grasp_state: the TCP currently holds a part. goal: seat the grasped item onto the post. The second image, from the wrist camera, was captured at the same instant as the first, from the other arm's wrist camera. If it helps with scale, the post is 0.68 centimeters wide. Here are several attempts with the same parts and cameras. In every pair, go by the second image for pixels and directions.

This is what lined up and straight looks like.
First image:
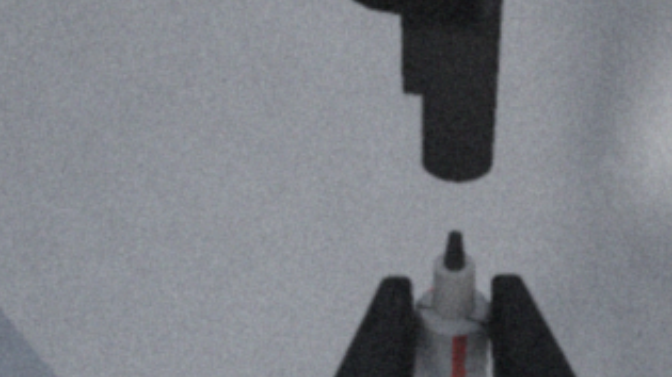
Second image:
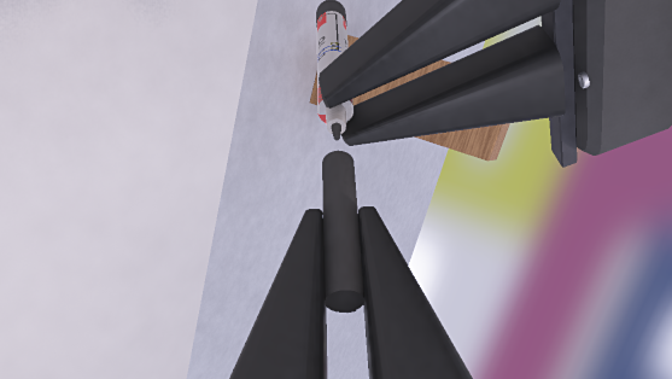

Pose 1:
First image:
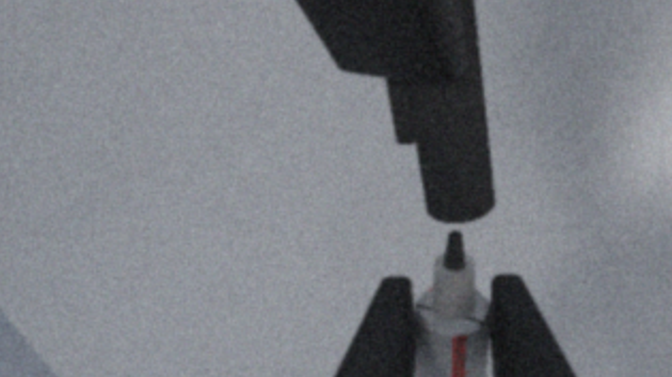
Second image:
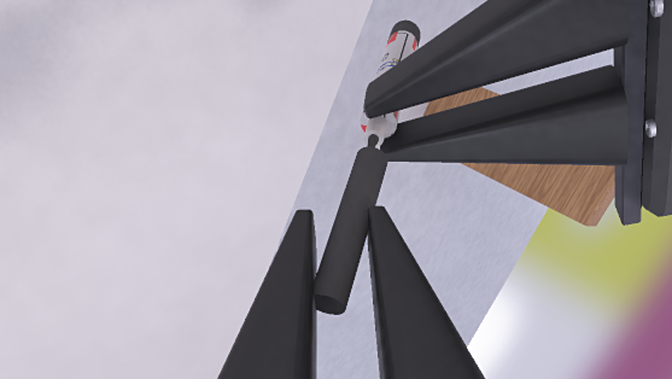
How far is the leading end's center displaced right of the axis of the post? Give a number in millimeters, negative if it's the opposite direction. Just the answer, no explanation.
1.3

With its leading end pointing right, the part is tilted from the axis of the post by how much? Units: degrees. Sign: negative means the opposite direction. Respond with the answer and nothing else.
0.4

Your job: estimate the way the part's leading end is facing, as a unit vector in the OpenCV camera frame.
[0.24, -0.82, 0.51]

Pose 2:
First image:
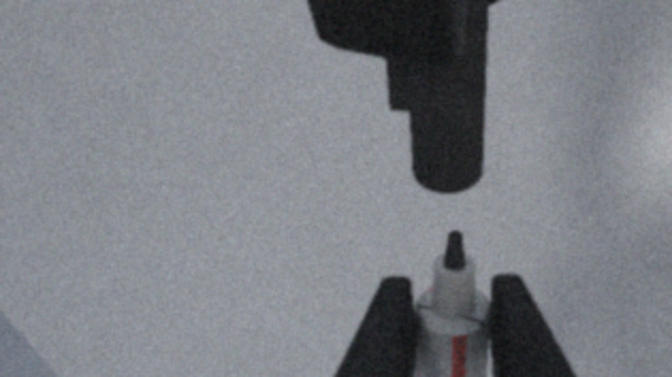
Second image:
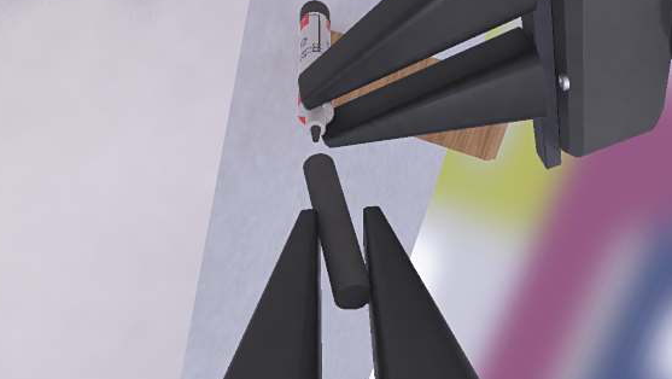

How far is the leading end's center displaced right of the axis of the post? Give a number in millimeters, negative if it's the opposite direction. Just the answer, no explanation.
0.8

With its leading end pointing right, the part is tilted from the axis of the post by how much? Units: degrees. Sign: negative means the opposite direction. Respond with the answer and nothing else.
-9.2

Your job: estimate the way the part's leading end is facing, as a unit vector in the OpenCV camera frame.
[-0.21, -0.75, 0.63]

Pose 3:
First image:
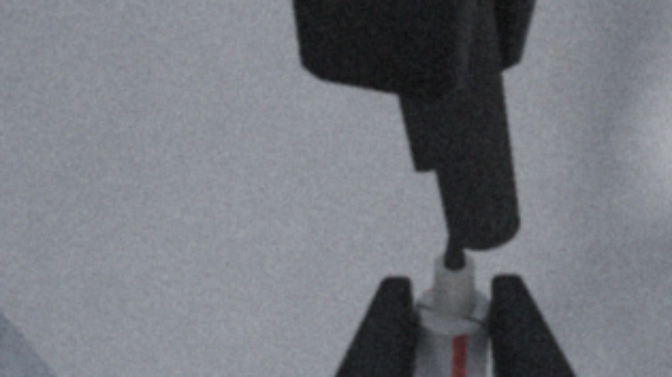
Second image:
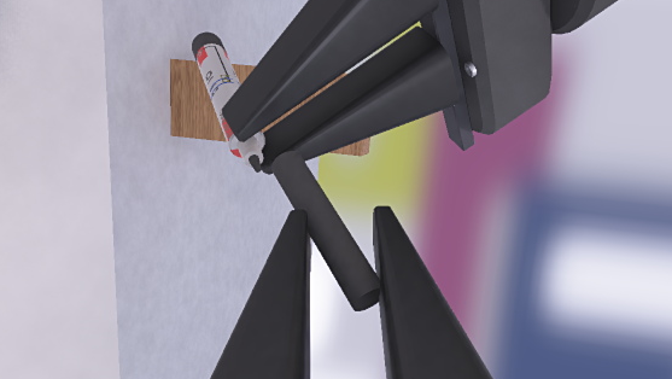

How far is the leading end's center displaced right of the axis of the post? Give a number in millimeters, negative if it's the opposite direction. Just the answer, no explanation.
8.4

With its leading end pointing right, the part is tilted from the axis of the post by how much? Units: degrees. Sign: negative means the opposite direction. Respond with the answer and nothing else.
-5.1

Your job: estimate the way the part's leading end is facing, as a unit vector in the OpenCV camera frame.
[-0.47, -0.76, 0.44]

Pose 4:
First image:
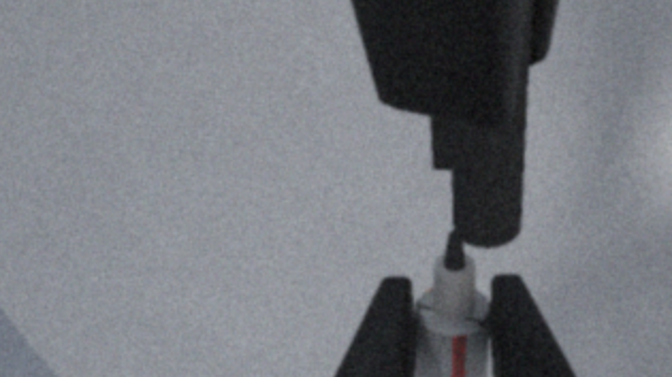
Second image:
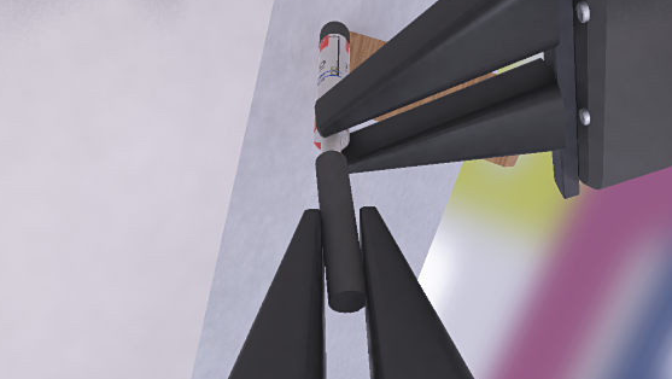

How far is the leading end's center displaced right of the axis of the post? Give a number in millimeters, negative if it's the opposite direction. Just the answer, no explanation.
0.2

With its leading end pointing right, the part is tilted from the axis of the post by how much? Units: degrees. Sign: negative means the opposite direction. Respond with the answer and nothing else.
-6.1

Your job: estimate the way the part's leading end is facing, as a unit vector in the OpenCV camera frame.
[-0.10, -0.79, 0.60]

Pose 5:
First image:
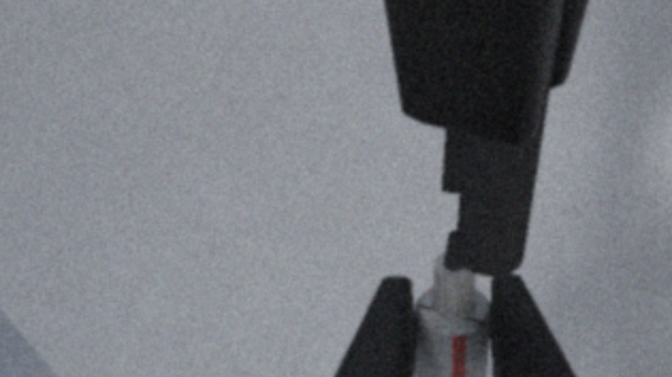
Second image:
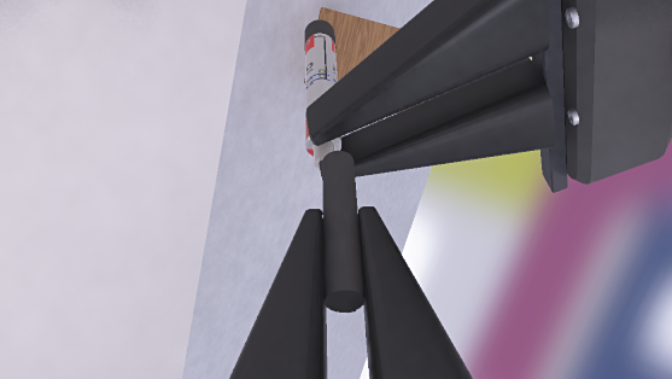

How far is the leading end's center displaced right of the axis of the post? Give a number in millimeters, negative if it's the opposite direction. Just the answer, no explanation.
4.3

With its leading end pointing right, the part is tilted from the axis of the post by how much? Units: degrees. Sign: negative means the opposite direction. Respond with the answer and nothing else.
0.4

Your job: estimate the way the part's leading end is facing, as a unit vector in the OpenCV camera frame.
[-0.05, -0.79, 0.61]
